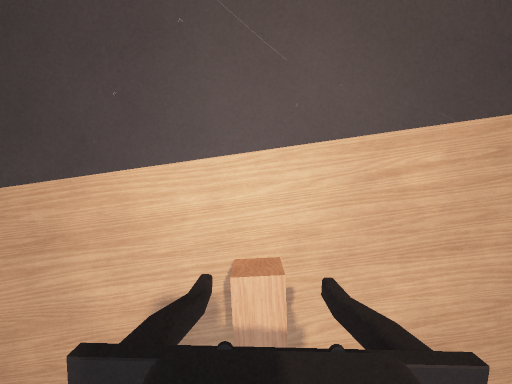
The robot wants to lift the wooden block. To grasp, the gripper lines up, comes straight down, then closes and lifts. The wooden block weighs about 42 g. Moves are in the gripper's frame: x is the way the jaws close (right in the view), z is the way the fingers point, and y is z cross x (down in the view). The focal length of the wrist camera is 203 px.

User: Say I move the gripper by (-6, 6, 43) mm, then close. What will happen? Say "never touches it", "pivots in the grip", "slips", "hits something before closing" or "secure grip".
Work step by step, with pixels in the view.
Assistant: Open fingertips: (216, 261) and (296, 263)
Their height above the table: 5 mm
Way in: clear.
The fingers overlap it by 25 mm from their tips.
Width at the pads: 37 mm
Once gripped, the pads press on it head-on.
Weight: about 42 g
Center of mass: (259, 304), 29 mm horizontally from the middle of where it's gripped
The pads can hold that.
Answer: secure grip

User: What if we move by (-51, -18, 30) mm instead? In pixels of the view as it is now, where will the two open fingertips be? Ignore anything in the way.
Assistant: (150, 235) and (239, 238)

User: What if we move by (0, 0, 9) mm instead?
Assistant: (215, 276) and (317, 279)

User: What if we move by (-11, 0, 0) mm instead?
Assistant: (193, 283) and (302, 286)

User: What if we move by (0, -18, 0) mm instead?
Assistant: (212, 254) and (323, 257)

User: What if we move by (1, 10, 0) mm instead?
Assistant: (213, 300) and (321, 303)

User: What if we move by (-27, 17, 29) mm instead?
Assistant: (184, 283) and (271, 285)

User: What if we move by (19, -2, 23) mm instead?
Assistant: (246, 264) and (338, 267)
